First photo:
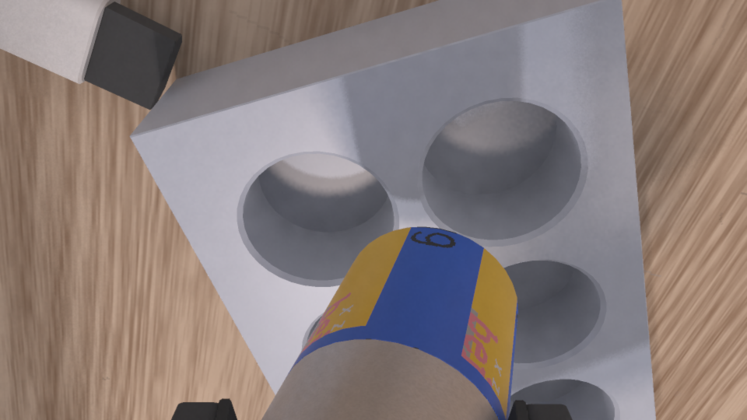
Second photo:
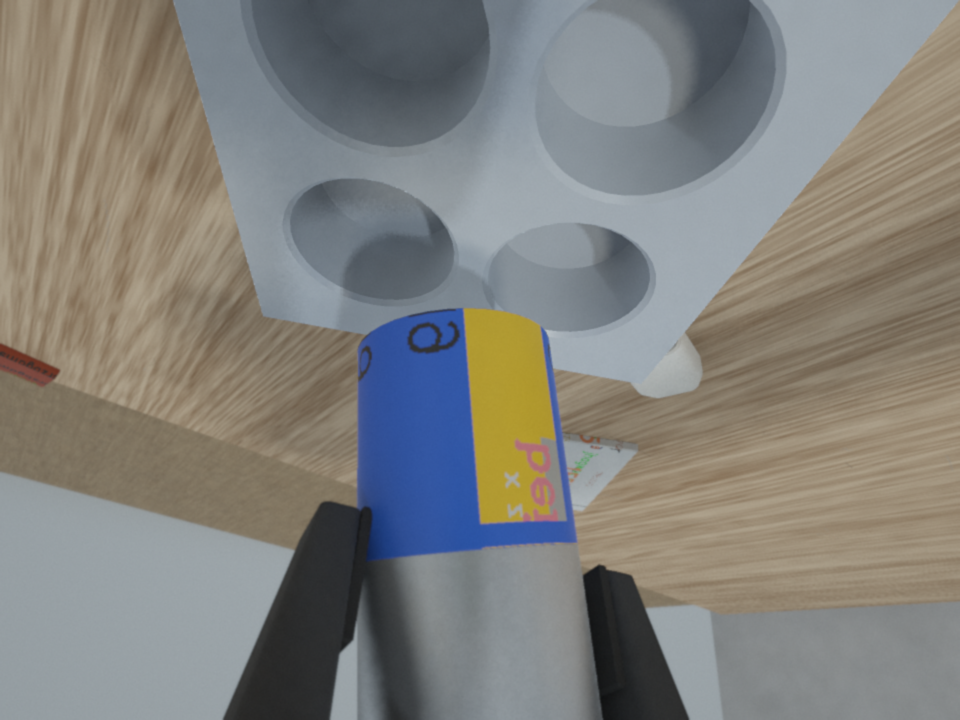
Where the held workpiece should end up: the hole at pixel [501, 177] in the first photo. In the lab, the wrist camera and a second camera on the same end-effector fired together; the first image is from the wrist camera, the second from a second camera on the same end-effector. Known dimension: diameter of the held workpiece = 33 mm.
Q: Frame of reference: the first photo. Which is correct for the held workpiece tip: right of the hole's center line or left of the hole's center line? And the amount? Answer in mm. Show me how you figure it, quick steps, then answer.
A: Tip at (429, 303), hole at (501, 177)
Gap along the axis ≈ 26.1 mm
Pushed straight in, it lands at (421, 227)
Its miss has a component of 89.8 px left
Scale that way ≈ 4.55 px/mm
Offset = 89.8 / 4.55 = 19.7 mm
Final answer: 19.7 mm left
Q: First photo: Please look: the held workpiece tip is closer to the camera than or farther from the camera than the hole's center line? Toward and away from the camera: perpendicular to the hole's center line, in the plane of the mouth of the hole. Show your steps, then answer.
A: The first photo: tip at (429, 303), hole at (501, 177)
The second photo: tip at (454, 349), hole at (372, 250)
Let g be the gap along the axis, d the offset away from the first photo's camera, and s the offset to the right in the first photo
s ≈ -19.8 mm
In the first photo it looks 17.9 mm out along the axis: 0.52 g + 0.85 d + 0.12 s = 17.9
In the second photo it looks 11.8 mm out along the axis: 0.74 g - 0.66 d + 0.11 s = 11.8
Solving: g = 26.0 mm, d = 8.0 mm
Final answer: farther
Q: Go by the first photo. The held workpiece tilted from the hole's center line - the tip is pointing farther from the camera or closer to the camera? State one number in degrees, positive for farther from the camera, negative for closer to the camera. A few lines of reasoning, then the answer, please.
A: Tip at (429, 303)
20 mm back along its center line: (407, 371)
If it were straight, that would be at (438, 385)
The difference has a component of 15.0 px closer to the camera
At about 4.39 px/mm, that's 15.0 / 4.39 = 3.4 mm
Its rear end leans asin(3.4 / 20) = 10° that way, so its tip points farther from the camera
Final answer: 10
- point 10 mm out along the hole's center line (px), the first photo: (510, 201)
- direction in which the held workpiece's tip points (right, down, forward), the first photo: [0.25, -0.41, 0.88]
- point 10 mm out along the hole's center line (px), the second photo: (361, 286)
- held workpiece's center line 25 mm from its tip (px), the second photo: (464, 496)
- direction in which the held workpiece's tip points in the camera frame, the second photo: [-0.08, -0.93, 0.36]
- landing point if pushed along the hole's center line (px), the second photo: (471, 243)
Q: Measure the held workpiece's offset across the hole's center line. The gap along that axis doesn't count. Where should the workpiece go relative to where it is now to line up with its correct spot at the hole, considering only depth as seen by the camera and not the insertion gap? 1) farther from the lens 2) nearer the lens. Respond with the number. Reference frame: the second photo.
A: 1
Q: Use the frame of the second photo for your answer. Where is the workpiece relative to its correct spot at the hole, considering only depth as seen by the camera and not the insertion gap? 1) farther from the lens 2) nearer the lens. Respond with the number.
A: 2
